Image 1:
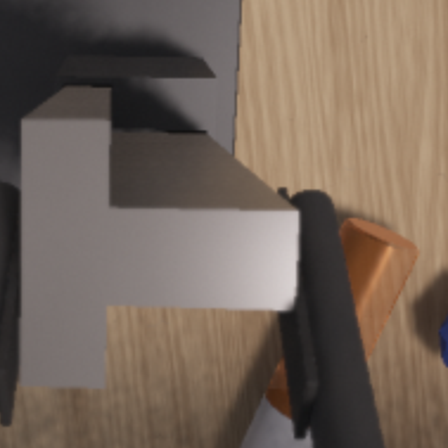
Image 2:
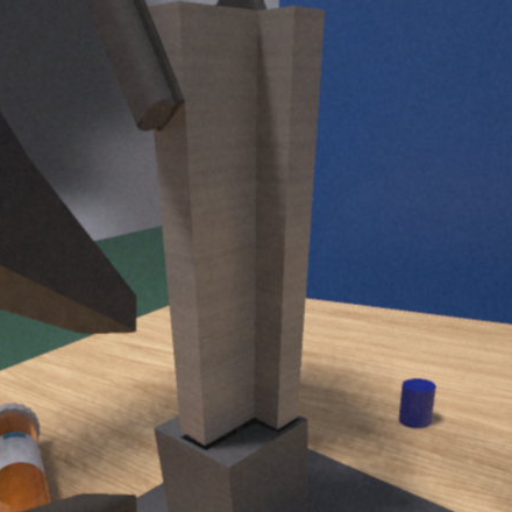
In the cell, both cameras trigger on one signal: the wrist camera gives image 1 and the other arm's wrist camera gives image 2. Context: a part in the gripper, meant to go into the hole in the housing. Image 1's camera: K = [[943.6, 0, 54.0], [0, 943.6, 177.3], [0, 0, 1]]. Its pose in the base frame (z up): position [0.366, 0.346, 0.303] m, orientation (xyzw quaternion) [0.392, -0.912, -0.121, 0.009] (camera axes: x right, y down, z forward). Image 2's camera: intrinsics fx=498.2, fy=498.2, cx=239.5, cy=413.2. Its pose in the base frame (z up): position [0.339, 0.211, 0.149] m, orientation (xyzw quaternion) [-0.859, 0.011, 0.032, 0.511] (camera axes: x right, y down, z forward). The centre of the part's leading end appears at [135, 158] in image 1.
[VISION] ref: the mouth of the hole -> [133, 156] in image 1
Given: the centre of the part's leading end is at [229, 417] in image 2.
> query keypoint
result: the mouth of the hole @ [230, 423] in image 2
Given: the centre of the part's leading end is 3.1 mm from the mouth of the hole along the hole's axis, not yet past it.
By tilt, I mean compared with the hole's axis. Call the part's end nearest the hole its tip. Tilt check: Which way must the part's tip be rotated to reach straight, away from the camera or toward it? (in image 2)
The tip must be rotated 5° toward the camera.
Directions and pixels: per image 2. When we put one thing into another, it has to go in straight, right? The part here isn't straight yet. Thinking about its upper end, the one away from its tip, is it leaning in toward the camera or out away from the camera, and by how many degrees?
In toward the camera, 5 degrees.
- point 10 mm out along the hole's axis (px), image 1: [133, 164]
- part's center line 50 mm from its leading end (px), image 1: [141, 184]
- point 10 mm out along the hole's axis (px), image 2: [228, 400]
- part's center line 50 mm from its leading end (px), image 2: [226, 291]
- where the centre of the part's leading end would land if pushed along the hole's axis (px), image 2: [229, 424]
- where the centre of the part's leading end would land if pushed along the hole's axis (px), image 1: [135, 156]
